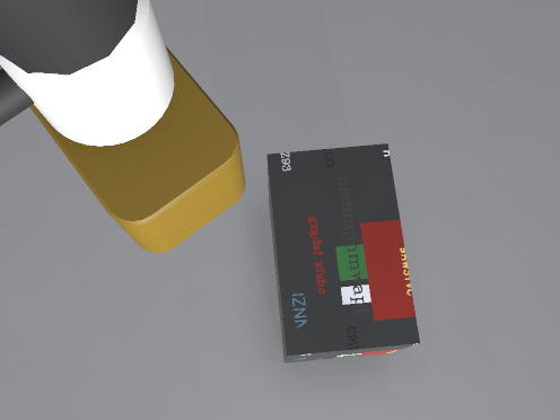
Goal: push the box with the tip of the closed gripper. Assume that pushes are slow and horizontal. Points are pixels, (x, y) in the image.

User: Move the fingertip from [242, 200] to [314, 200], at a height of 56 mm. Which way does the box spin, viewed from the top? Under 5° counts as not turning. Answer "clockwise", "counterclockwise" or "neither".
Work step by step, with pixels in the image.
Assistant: In the image, it goes mostly right.
The center of mass is at [332, 261]. Projected to the push's height, it's at [333, 257].
The push's line passes above the center of mass.
Pushing right, above the center of mass, turns it clockwise.
Answer: clockwise
